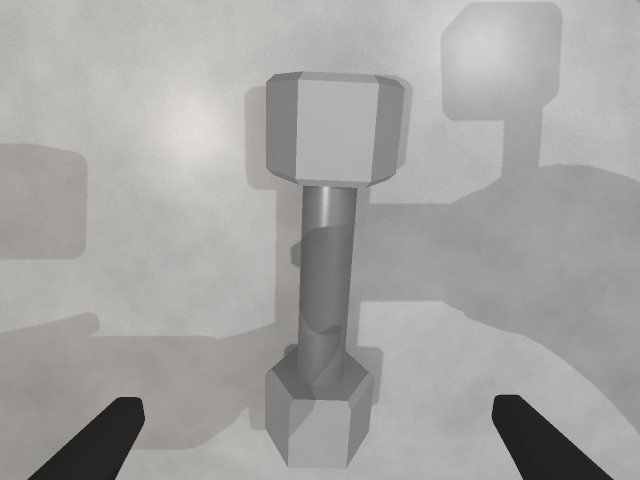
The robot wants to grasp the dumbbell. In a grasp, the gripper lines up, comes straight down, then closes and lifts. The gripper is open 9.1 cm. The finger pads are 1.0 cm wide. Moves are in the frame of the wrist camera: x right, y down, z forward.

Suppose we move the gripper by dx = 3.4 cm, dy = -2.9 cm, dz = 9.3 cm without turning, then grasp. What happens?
It's held firmly, and lifts cleanly.
